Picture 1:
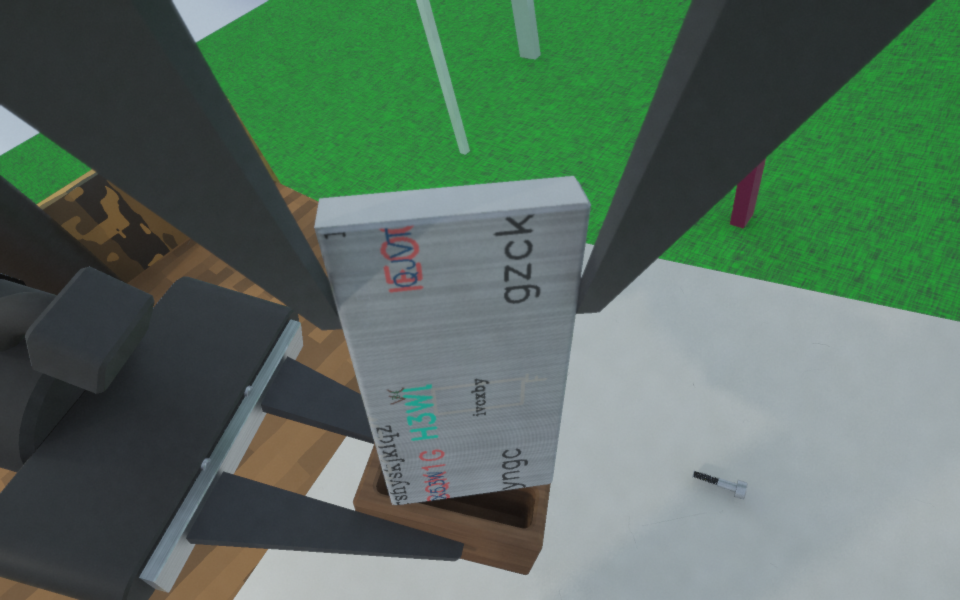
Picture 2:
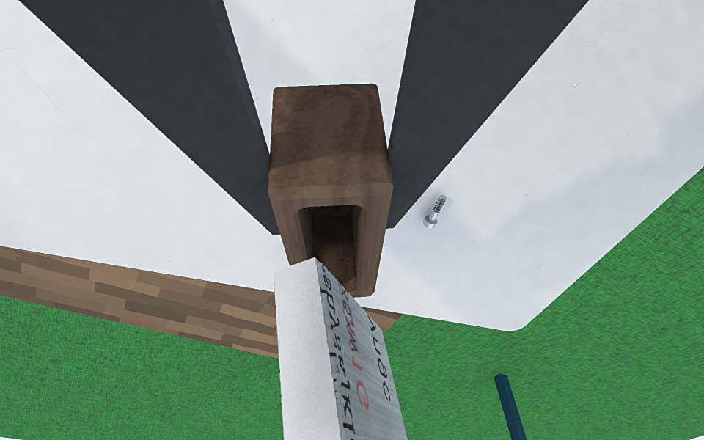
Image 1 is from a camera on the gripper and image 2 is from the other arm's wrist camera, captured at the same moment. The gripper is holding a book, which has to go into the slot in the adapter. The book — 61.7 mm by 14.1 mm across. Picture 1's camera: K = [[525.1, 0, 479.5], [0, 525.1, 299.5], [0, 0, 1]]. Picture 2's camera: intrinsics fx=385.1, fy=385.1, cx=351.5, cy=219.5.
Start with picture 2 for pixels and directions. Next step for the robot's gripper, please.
Swing the book's back end 6 degrees to the left and 6 degrees away from the viewer, pivoting on its tip. Roll it 20 degrees clockwise, as seen from its back end. Move the book 5.7 mm toward the viewer. Then slide it straight in.
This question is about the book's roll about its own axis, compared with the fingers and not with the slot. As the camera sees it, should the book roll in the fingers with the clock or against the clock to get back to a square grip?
with the clock
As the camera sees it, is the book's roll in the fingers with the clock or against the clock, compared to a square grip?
against the clock
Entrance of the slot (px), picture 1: (456, 489)
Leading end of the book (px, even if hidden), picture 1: (471, 478)
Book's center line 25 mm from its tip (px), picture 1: (469, 443)
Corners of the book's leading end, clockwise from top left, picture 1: (393, 475), (544, 454), (551, 482), (393, 504)
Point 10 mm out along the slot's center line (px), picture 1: (457, 479)
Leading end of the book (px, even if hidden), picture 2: (336, 305)
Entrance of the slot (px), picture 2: (333, 261)
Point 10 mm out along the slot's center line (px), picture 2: (334, 290)
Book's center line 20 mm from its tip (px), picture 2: (347, 367)
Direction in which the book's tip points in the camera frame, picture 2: [-0.18, -0.78, 0.60]
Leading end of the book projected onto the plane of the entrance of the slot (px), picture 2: (334, 268)
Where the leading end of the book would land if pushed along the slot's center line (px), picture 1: (470, 491)
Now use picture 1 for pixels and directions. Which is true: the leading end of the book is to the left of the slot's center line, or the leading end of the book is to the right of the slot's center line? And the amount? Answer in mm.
Right, 5.7 mm
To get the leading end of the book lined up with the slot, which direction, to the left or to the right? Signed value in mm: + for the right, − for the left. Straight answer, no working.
-5.7
